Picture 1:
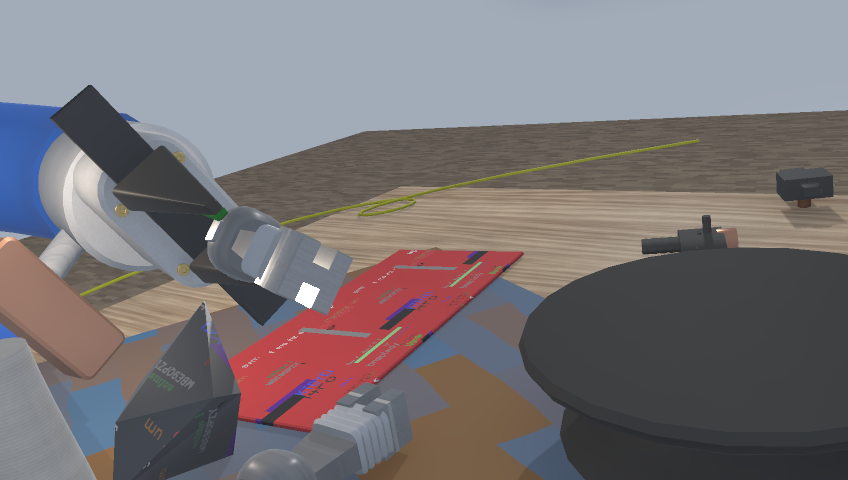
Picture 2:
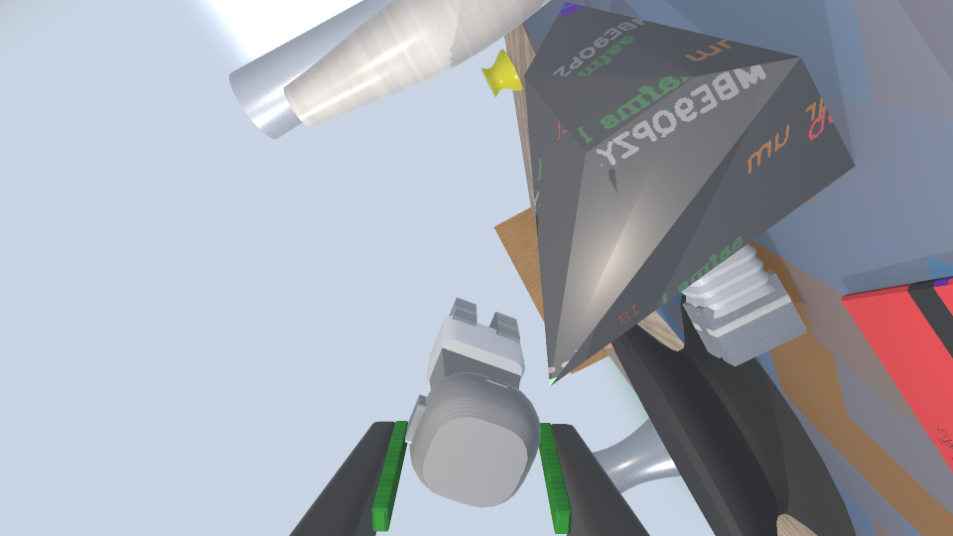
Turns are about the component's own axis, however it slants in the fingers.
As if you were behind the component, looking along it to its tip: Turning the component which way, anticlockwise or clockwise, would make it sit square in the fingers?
Anticlockwise

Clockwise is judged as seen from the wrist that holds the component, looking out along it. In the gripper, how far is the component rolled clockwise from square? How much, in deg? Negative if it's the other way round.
20

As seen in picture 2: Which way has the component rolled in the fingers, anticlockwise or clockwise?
Clockwise

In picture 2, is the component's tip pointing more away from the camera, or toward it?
Away
